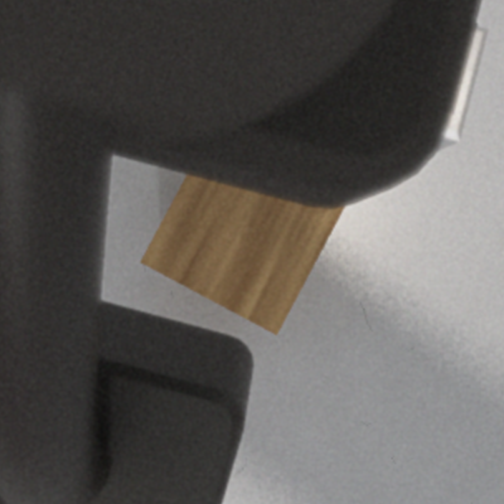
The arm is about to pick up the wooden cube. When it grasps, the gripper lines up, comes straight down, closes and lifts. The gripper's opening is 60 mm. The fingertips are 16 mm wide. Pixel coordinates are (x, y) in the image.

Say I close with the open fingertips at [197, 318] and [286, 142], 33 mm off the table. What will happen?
It's held firmly, and lifts cleanly.
